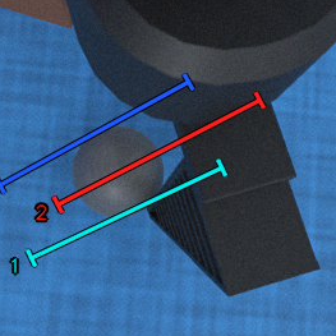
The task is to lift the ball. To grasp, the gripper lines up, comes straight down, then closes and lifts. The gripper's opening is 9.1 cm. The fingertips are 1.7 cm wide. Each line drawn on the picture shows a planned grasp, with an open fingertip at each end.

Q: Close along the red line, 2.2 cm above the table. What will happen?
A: It's held firmly, and lifts cleanly.
